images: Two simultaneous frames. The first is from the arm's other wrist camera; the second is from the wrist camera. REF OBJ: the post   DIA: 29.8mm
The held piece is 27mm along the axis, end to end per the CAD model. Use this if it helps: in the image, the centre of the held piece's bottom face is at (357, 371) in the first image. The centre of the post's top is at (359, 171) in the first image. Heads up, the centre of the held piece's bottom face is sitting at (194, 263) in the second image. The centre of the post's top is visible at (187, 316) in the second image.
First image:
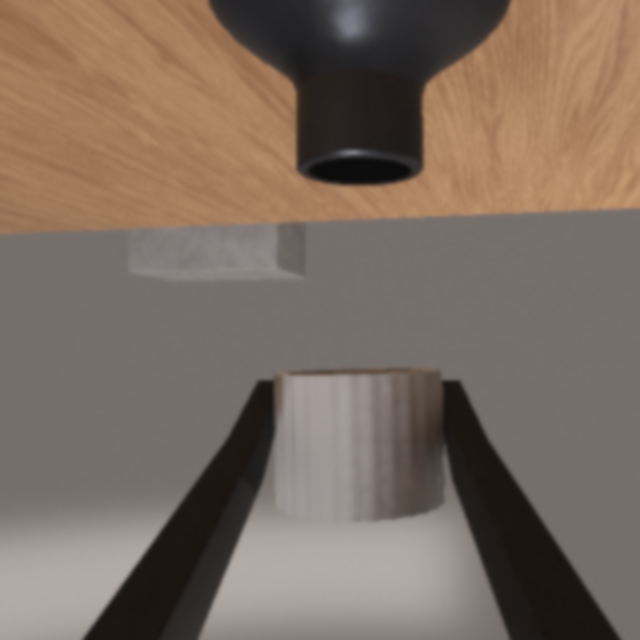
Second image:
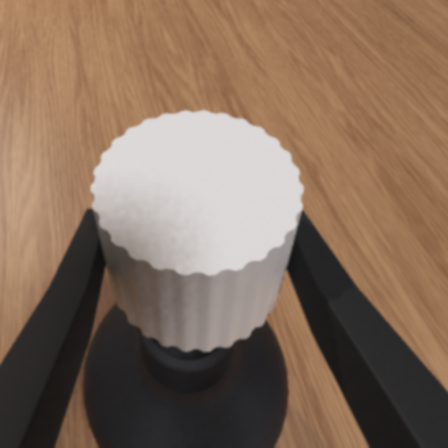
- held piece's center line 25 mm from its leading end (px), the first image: (360, 490)
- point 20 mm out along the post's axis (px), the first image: (359, 256)
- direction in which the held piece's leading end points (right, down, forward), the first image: [-0.02, -1.00, 0.07]
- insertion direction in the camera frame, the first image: [0.00, -1.00, 0.07]
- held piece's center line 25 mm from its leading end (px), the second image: (195, 187)
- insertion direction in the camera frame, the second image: [0.01, 0.74, 0.68]
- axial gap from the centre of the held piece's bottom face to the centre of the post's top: 46 mm
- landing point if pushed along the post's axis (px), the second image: (189, 350)
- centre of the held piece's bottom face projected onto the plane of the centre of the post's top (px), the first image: (358, 160)

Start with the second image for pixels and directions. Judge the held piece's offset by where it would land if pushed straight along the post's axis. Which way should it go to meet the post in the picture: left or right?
Left

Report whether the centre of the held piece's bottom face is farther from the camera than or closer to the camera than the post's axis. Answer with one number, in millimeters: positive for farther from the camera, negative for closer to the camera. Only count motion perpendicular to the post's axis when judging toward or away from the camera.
-10

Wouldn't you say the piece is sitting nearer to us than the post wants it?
Yes

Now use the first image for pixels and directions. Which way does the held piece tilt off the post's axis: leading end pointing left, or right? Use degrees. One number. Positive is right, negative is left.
-1
